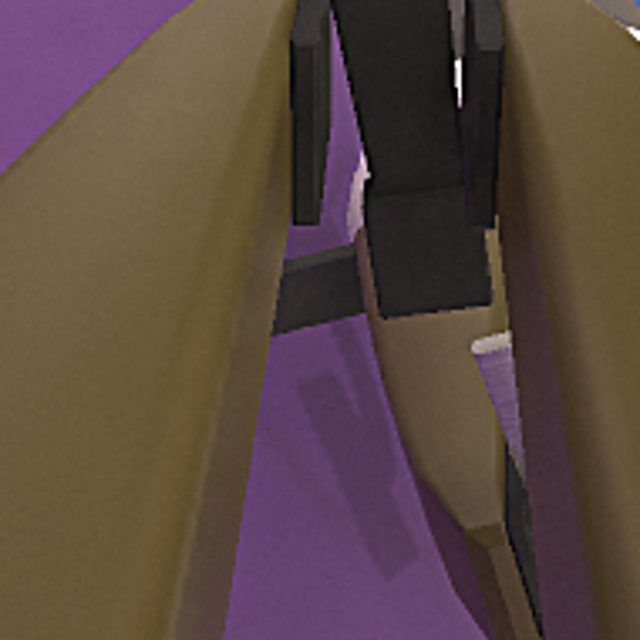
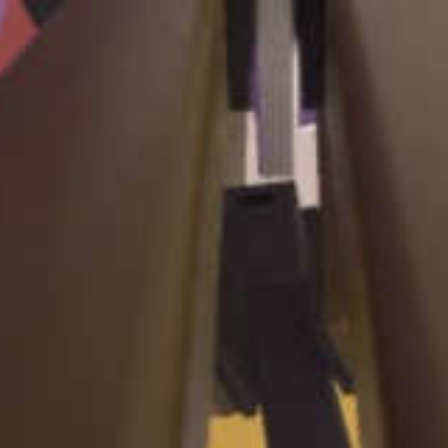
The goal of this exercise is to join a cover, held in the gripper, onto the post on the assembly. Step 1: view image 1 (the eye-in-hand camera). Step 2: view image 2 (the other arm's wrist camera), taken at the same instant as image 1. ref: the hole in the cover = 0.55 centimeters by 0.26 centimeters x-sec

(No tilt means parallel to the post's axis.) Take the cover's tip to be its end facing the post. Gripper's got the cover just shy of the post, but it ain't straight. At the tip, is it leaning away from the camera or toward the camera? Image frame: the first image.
Toward
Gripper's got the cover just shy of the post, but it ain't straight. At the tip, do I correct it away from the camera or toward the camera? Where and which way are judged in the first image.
Away
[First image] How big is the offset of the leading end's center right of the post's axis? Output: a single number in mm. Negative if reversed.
-4
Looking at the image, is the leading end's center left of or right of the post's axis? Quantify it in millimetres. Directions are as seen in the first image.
Left, 4 mm
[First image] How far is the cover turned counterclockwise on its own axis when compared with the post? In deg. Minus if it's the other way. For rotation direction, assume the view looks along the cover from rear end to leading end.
2
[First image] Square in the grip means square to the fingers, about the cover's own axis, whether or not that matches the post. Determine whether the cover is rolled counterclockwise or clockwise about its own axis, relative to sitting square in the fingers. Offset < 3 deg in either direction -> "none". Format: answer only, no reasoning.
none
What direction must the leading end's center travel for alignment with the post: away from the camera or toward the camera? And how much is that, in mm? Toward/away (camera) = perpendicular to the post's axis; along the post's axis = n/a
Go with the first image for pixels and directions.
Away, 4 mm
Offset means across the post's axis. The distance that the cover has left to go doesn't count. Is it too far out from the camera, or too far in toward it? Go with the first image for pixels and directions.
Too far in toward the camera, 4 mm.
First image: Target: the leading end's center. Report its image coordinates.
(436, 295)
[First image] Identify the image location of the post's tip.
(495, 342)
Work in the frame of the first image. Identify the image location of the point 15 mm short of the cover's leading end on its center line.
(414, 150)
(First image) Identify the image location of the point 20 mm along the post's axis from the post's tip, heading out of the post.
(441, 193)
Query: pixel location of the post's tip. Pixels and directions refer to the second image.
(278, 171)
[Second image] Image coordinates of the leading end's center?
(255, 199)
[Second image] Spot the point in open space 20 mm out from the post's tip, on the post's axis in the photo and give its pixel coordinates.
(280, 264)
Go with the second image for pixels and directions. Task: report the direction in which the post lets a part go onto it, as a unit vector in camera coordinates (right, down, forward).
[-0.02, -0.77, -0.64]
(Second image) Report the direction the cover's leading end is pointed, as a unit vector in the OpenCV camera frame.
[-0.17, -0.90, -0.40]
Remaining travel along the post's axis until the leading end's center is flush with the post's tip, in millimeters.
12 mm
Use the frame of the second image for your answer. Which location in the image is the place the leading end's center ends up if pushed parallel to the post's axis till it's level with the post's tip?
(253, 143)
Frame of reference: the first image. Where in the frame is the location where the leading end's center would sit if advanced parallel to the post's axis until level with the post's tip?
(469, 381)
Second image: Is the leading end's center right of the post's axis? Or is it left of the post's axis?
Left
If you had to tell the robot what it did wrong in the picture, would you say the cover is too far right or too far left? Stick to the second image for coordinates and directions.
I'd say it's too far left.
